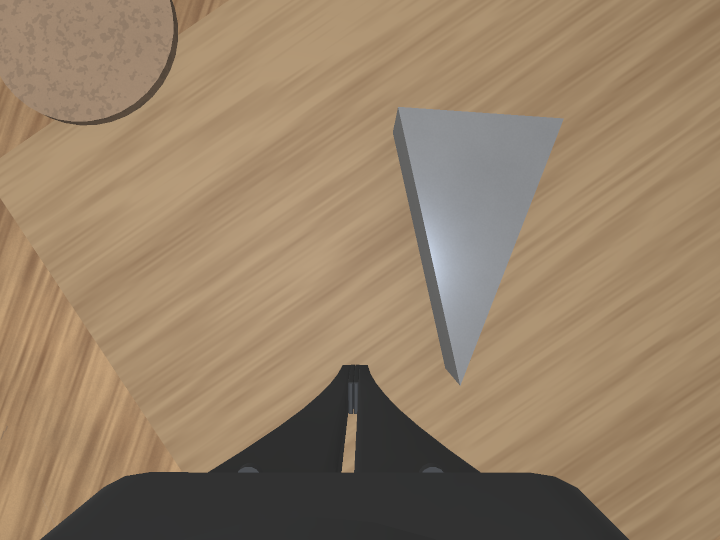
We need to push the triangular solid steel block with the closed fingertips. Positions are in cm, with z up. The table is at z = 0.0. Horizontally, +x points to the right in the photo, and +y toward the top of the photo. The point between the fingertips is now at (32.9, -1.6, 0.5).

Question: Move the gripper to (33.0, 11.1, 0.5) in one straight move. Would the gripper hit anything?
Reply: No
